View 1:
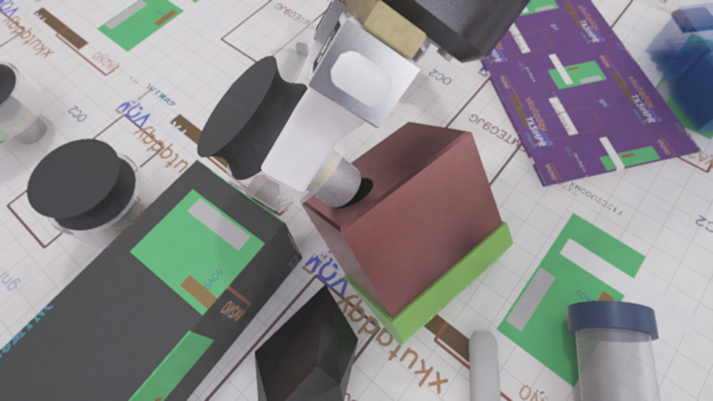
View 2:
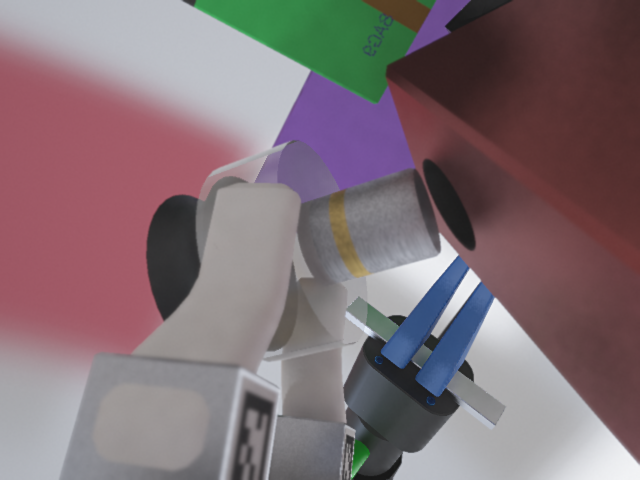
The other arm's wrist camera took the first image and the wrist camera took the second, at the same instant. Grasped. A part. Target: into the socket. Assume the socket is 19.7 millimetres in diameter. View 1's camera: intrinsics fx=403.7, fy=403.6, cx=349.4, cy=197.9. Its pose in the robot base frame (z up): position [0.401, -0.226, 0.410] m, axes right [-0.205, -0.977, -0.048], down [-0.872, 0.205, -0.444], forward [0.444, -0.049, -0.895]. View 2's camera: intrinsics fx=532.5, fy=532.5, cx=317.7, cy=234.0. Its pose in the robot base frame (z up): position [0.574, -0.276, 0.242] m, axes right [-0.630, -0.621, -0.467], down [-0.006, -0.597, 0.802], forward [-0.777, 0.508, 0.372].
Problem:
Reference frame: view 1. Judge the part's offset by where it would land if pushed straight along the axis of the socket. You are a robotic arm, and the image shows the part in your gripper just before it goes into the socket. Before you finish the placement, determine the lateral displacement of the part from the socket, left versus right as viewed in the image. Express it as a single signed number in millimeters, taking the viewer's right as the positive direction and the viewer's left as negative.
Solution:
-2 mm
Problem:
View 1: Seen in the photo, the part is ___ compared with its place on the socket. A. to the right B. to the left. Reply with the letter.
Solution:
B
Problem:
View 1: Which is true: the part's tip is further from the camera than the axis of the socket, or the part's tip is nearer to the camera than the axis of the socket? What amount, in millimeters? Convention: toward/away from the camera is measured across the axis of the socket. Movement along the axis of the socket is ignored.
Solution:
1 mm nearer
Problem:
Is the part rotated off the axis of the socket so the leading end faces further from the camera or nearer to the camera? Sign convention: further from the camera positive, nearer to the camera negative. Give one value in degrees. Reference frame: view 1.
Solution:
10
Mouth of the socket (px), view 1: (350, 192)
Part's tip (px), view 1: (344, 187)
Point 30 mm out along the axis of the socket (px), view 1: (316, 129)
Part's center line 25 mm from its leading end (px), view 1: (298, 153)
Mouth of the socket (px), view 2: (448, 205)
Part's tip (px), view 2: (427, 210)
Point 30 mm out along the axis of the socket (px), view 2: (312, 274)
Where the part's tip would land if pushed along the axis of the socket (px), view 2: (444, 202)
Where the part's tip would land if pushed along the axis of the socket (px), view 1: (348, 195)
